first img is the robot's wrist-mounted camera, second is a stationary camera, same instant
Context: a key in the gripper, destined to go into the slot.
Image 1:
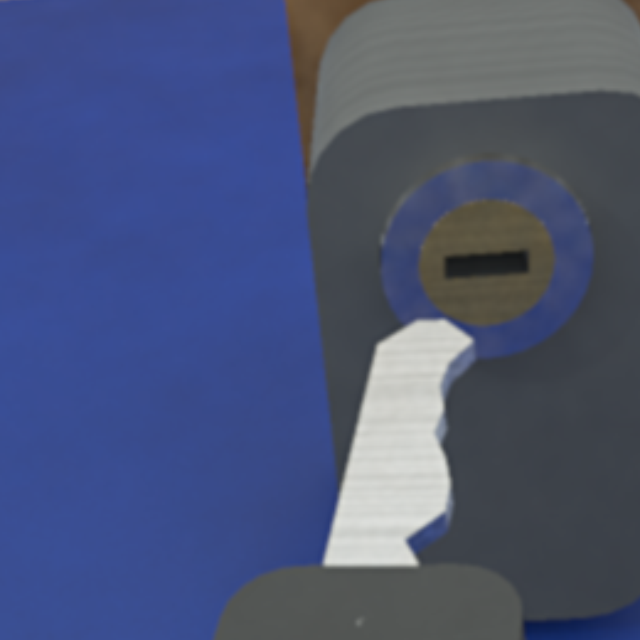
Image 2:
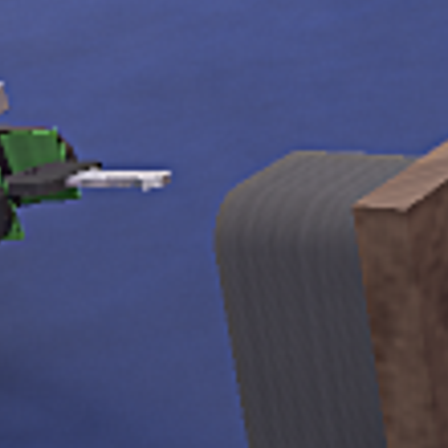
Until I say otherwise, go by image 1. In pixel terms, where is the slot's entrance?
[486, 264]
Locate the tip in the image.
[432, 330]
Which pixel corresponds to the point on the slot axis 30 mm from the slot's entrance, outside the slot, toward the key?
[506, 423]
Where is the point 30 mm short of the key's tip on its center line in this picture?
[379, 588]
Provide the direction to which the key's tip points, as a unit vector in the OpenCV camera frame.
[0.16, -0.73, 0.67]
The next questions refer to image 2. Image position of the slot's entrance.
[272, 241]
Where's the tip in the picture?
[165, 180]
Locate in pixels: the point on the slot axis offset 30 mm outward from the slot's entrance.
[155, 231]
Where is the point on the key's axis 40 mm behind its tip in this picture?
[46, 178]
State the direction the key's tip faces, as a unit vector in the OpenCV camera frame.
[0.73, -0.01, -0.68]
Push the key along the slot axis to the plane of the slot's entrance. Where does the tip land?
[282, 187]
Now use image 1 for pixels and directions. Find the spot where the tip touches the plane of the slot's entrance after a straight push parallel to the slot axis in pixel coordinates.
[424, 181]
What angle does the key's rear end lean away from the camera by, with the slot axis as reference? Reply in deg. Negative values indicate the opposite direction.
5
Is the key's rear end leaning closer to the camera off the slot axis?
no
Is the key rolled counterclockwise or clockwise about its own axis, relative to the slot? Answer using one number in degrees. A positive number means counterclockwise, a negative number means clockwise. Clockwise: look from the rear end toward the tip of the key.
4
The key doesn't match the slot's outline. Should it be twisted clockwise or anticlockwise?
clockwise
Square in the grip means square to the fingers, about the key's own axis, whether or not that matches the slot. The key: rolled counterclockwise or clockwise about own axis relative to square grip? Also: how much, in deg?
counterclockwise, 10°
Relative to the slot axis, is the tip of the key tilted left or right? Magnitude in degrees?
right, 9°
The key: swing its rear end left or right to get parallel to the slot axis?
right
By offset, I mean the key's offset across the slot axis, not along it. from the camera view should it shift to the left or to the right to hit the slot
to the right
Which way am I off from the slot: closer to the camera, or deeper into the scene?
Closer to the camera.
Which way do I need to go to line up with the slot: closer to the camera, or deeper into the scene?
Deeper into the scene.
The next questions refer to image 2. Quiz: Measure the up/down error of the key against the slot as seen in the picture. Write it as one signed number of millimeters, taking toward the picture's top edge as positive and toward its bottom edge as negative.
+11 mm
